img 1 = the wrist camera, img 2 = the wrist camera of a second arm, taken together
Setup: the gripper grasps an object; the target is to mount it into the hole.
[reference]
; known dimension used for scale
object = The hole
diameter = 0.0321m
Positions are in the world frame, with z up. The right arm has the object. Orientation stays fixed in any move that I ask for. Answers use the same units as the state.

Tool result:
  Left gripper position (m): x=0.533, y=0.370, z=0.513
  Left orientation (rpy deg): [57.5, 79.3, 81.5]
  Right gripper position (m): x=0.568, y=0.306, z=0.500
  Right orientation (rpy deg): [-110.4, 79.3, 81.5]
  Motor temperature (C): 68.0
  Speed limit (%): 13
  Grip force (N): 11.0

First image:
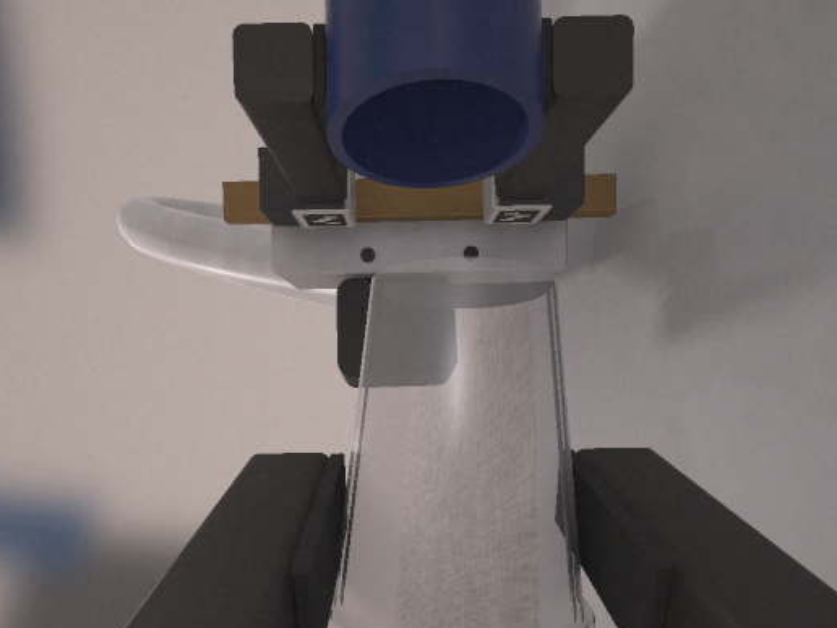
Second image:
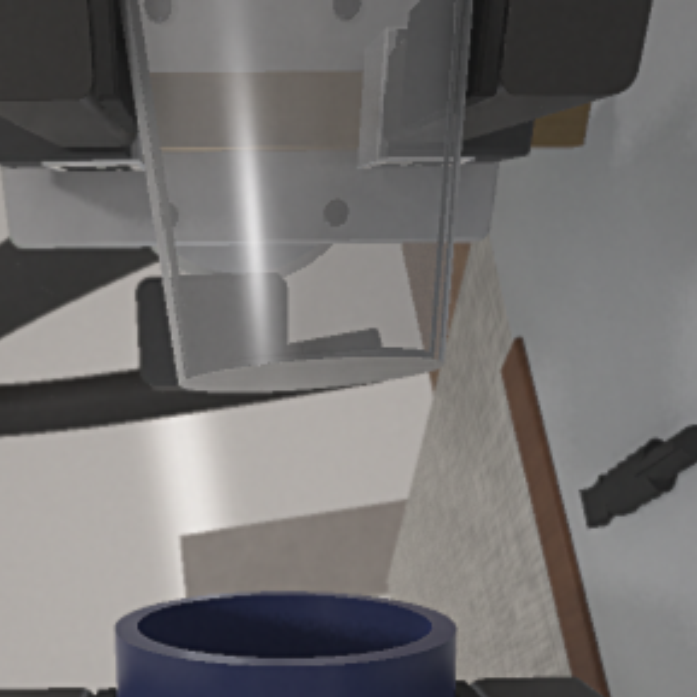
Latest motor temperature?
68.0 C

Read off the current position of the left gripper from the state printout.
x=0.533, y=0.370, z=0.513
